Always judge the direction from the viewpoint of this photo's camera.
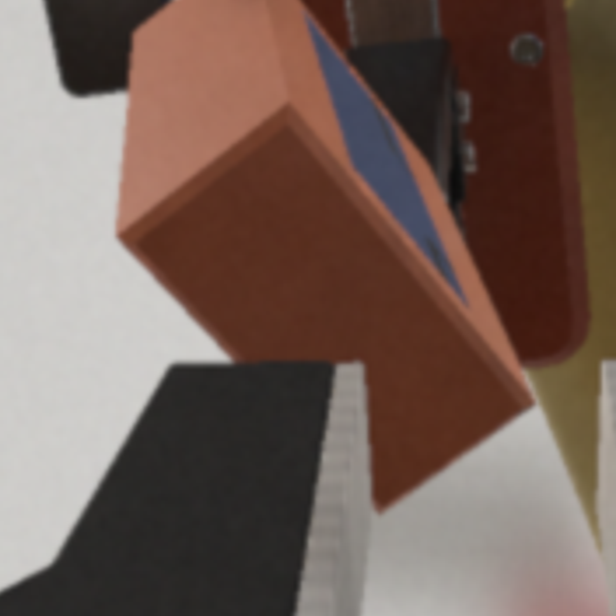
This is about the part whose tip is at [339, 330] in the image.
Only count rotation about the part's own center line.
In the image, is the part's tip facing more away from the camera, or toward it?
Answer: toward
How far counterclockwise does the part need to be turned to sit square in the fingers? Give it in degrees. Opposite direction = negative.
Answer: -29.3
